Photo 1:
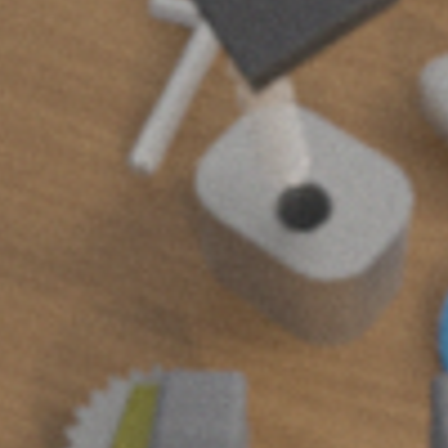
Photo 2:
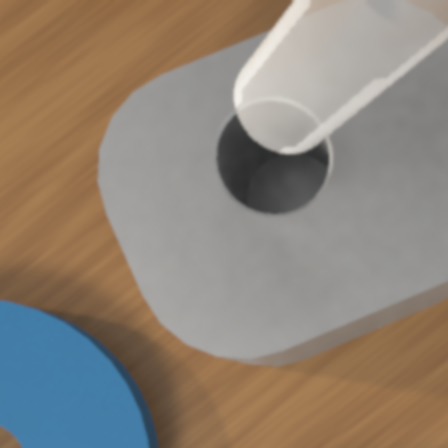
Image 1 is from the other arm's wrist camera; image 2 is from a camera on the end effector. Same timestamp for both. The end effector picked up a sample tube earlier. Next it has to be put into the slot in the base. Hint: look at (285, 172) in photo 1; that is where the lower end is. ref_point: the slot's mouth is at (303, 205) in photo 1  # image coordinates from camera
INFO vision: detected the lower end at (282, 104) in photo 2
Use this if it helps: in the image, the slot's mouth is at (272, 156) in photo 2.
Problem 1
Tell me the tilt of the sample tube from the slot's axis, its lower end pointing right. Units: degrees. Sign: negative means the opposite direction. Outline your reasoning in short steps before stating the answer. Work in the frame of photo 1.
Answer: Lower end at (285, 172)
20 mm back along its center line: (265, 97)
If it were straight, that would be at (283, 116)
The difference has a component of 18.0 px left
At about 4.94 px/mm, that's 18.0 / 4.94 = 3.6 mm
Its top leans asin(3.6 / 20) = 10° that way, so its lower end points right
Final answer: 10

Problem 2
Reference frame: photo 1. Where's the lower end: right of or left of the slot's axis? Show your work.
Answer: Lower end at (285, 172), slot at (303, 205)
Gap along the axis ≈ 12.4 mm
Pushed straight in, it lands at (286, 203)
Its miss has a component of 16.2 px left
Scale that way ≈ 4.55 px/mm
Offset = 16.2 / 4.55 = 3.6 mm
Final answer: left

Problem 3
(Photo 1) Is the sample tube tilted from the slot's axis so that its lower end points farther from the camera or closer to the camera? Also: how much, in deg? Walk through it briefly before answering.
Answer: Lower end at (285, 172)
20 mm back along its center line: (265, 97)
If it were straight, that would be at (283, 116)
The difference has a component of 23.6 px farther from the camera
At about 3.98 px/mm, that's 23.6 / 3.98 = 5.9 mm
Its top leans asin(5.9 / 20) = 17° that way, so its lower end points closer to the camera
Final answer: closer, 17 deg

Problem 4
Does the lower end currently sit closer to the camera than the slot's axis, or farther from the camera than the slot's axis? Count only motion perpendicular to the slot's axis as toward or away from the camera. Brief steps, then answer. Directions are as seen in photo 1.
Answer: Photo 1: lower end at (285, 172), slot at (303, 205)
Photo 2: lower end at (282, 104), slot at (272, 156)
Let g be the gap along the axis, d the offset away from photo 1's camera, and s the offset to the right in photo 1
s ≈ -3.6 mm
In photo 1 it looks 7.2 mm out along the axis: 0.53 g + 0.85 d + 0.01 s = 7.2
In photo 2 it looks 4.3 mm out along the axis: 0.23 g - 0.78 d - 0.58 s = 4.3
Solving: g = 12.4 mm, d = 0.8 mm
Final answer: farther
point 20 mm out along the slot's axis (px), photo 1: (302, 154)
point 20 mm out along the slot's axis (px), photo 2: (251, 112)
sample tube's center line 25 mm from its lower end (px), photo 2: (358, 26)
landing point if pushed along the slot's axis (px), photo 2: (292, 132)

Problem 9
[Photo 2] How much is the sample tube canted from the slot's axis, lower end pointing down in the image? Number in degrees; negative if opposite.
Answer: 1

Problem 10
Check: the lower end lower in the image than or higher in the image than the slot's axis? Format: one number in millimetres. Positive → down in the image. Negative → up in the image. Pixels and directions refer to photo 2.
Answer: -2.8

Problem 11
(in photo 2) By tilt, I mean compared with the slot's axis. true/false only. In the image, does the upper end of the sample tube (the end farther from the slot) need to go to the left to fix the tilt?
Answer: true
